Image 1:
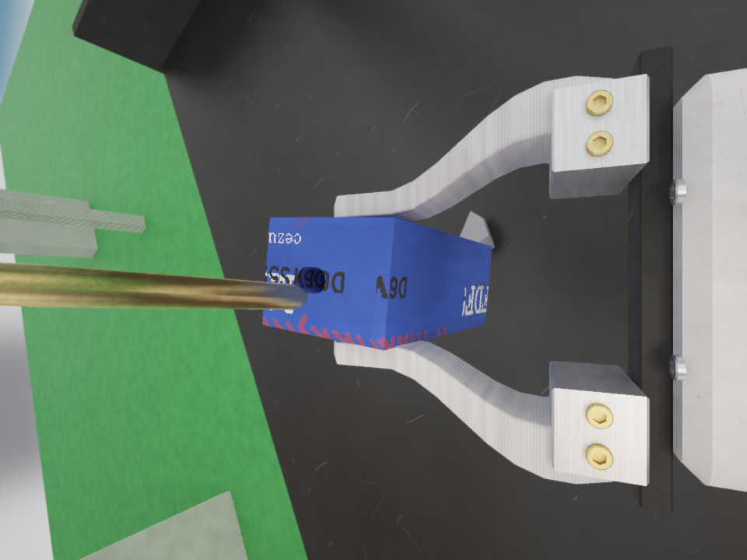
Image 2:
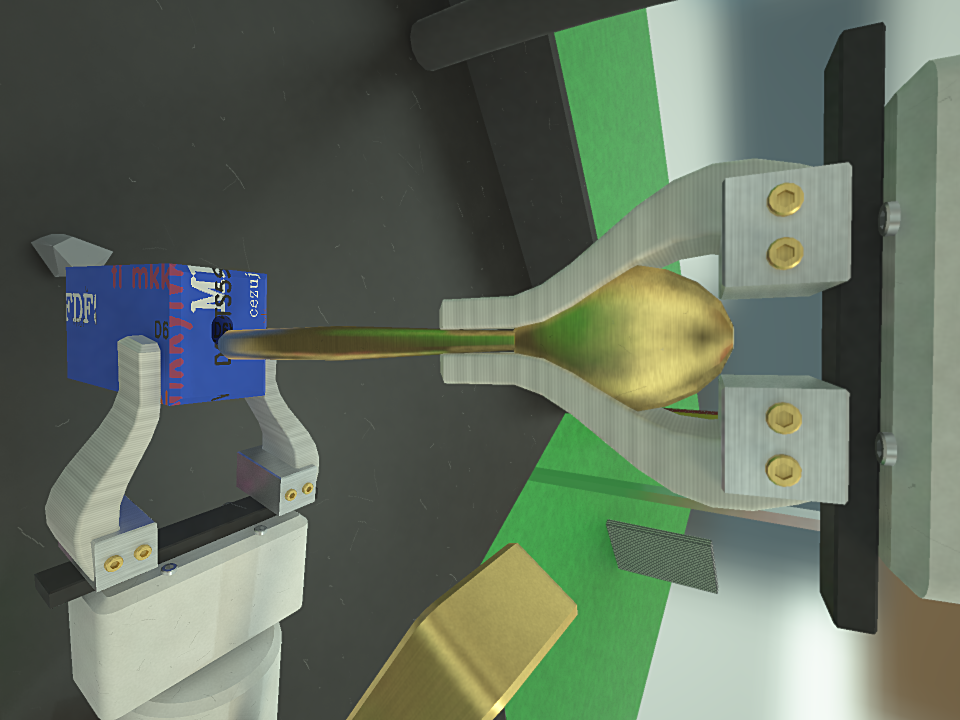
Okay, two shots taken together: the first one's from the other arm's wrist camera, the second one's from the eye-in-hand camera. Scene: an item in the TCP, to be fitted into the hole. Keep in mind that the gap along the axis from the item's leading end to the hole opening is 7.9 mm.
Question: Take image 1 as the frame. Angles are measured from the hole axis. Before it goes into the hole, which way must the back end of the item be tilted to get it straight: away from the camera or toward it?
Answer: The back end must be tilted 4° toward the camera.
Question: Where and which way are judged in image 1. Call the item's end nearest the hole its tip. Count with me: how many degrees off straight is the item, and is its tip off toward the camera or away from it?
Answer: 4 degrees, toward the camera.
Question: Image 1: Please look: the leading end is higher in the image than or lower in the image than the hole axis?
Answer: Lower
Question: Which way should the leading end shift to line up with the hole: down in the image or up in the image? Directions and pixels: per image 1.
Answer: Up
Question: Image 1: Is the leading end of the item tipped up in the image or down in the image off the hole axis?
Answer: Down
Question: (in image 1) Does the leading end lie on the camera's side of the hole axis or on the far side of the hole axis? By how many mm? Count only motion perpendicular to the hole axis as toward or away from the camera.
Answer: Camera's side, 3.6 mm
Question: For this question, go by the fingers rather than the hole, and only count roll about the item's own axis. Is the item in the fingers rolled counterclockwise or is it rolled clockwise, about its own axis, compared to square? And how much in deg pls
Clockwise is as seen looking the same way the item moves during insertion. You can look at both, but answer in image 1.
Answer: 0 degrees
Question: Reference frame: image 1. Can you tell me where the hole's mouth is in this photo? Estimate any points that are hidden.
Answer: [310, 280]
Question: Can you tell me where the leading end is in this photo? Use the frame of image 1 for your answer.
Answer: [300, 297]
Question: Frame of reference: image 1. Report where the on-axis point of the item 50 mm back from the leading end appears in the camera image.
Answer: [55, 286]
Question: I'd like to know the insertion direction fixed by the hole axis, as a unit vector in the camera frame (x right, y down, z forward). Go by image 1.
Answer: [0.54, 0.02, 0.84]
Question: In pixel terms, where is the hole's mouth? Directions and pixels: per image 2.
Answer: [222, 330]
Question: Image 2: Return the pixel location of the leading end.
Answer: [223, 344]
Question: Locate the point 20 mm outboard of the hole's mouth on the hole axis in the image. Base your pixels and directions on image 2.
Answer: [258, 334]
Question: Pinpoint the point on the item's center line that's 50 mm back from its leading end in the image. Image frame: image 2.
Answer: [336, 343]
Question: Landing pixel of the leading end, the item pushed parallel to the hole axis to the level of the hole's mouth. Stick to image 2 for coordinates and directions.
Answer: [210, 343]
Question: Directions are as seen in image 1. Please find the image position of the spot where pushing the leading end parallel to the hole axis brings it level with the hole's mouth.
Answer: [321, 296]
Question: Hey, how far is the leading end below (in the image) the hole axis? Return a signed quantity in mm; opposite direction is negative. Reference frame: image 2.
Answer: 4.5
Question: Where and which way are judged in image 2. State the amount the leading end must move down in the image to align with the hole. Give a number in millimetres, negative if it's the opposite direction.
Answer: -4.5
